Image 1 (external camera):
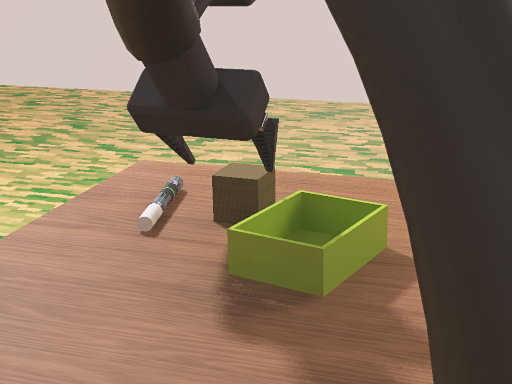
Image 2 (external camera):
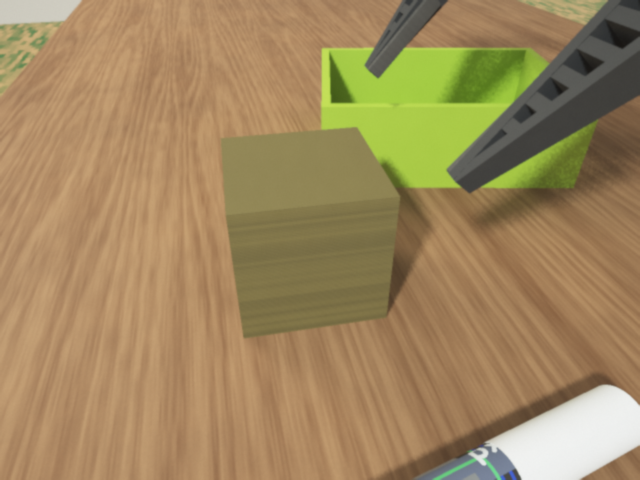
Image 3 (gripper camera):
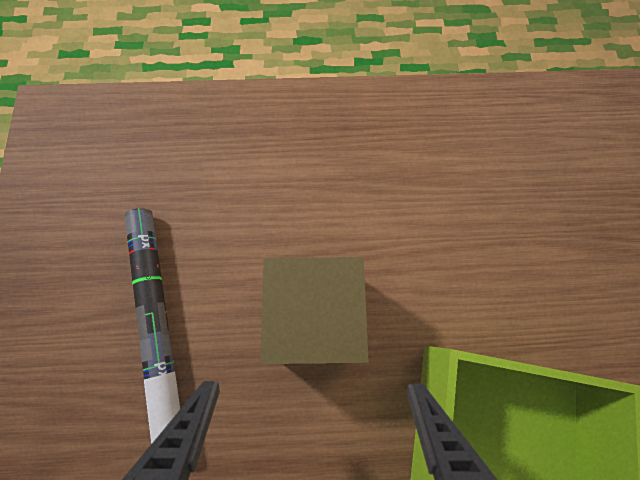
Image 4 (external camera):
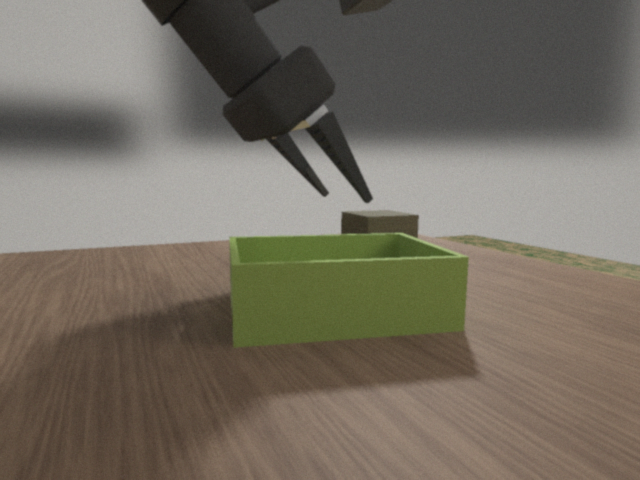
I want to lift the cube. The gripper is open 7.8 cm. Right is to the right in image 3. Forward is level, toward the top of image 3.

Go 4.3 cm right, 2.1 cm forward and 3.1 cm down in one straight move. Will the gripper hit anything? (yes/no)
yes
